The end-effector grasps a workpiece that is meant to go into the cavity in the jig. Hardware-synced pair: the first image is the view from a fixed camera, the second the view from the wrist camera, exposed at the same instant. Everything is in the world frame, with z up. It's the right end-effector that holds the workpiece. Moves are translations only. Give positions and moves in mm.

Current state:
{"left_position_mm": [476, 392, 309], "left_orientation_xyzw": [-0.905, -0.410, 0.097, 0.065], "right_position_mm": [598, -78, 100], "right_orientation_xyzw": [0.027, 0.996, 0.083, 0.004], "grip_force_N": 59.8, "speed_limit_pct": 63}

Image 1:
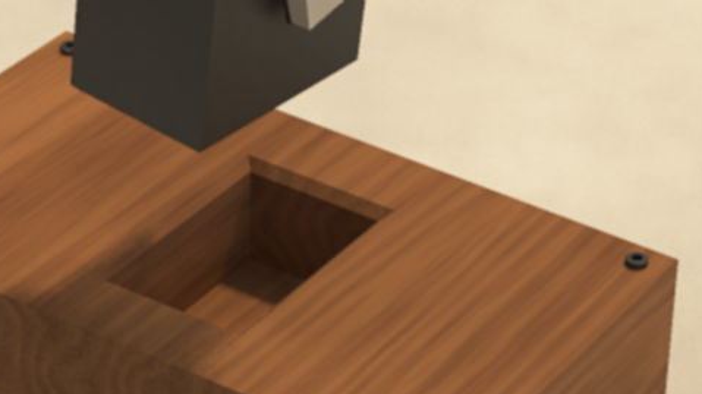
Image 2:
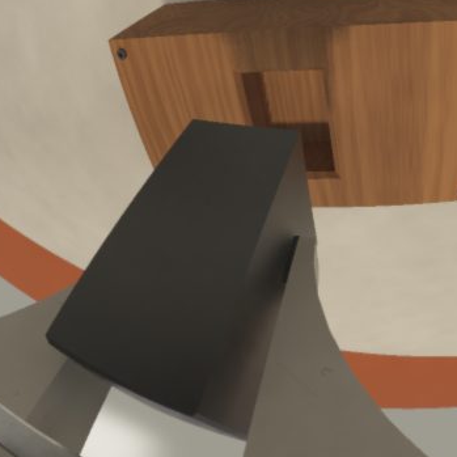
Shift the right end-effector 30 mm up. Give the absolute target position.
[598, -78, 130]
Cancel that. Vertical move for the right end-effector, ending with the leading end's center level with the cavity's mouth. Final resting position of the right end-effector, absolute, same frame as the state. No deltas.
[598, -78, 63]
